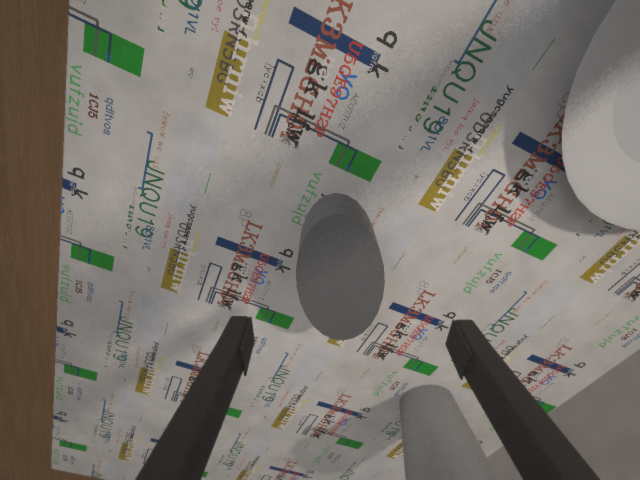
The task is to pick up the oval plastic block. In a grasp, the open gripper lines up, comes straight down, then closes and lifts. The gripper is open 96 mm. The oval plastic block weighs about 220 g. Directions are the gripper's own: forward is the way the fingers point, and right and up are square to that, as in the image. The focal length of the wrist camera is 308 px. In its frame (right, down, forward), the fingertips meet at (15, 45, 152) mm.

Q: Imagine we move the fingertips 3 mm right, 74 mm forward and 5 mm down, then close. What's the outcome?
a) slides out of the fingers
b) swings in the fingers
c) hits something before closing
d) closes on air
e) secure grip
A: d

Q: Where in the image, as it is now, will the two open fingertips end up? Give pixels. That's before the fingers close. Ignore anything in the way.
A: (279, 256) and (415, 258)
